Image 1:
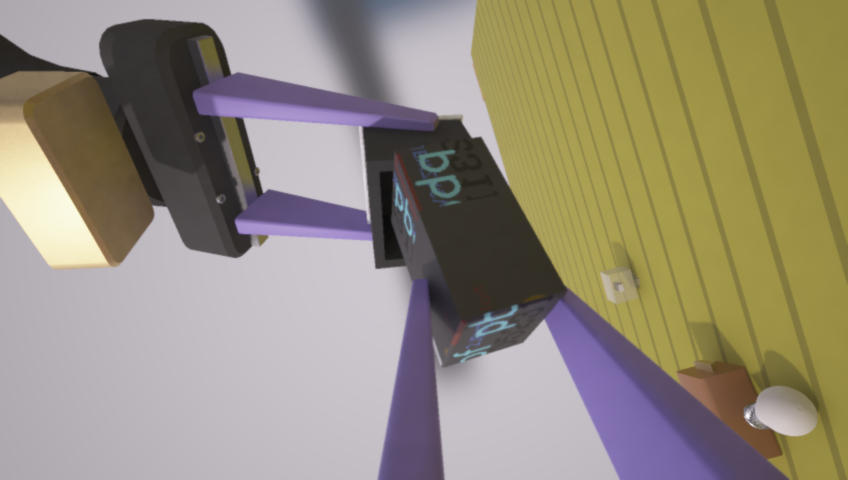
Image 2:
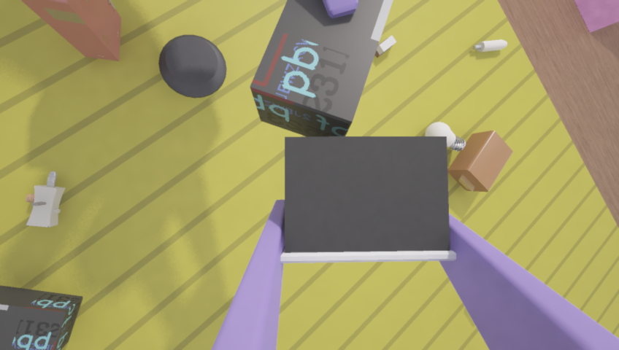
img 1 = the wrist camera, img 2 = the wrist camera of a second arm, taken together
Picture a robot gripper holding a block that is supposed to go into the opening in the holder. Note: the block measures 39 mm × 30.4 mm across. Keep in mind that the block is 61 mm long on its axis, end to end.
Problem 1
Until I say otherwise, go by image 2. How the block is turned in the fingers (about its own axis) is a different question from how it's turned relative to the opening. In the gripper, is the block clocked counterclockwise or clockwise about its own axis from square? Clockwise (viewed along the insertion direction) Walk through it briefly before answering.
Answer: Across its tip, its midline runs from x=256, y=107 to x=343, y=137
Square in the fingers, that would run from x=256, y=105 to x=342, y=138
So it's rolled about 6° clockwise
Final answer: clockwise
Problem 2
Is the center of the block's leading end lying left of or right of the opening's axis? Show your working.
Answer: Tip at x=299, y=122, opening at x=354, y=146
Gap along the axis ≈ 10.0 mm
Pushed straight in, it lands at x=299, y=146
Its miss has a component of 54.7 px left
Scale that way ≈ 2.46 px/mm
Offset = 54.7 / 2.46 = 22.2 mm
Final answer: left
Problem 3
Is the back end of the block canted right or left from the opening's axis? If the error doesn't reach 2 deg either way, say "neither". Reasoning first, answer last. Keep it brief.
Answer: Tip at x=299, y=122
50 mm back along its center line: x=337, y=23
If it were straight, that would be at x=299, y=3
The difference has a component of 37.3 px right
At about 2.32 px/mm, that's 37.3 / 2.32 = 16.1 mm
Its back end leans asin(16.1 / 50) = 19° that way, so its tip points left
Final answer: right
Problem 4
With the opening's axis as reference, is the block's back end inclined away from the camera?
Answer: yes
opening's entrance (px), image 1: x=424, y=216
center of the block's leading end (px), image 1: x=432, y=181
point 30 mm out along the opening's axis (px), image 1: x=438, y=261
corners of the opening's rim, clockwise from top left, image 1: x=379, y=171, x=470, y=165, x=462, y=252, x=384, y=260
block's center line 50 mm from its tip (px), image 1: x=483, y=300
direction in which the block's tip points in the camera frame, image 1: [-0.31, -0.81, 0.50]
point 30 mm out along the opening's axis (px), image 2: x=353, y=73
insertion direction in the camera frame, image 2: [0.01, 1.00, -0.05]
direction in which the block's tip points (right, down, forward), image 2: [-0.32, 0.92, -0.22]
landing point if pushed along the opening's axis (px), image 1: x=427, y=168
